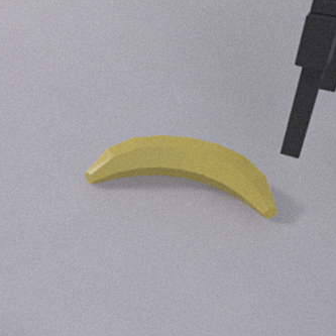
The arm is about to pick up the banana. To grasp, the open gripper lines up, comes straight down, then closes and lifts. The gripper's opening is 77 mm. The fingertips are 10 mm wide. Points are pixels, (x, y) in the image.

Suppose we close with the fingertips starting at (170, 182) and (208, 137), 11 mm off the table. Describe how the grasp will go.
It's held firmly, and lifts cleanly.
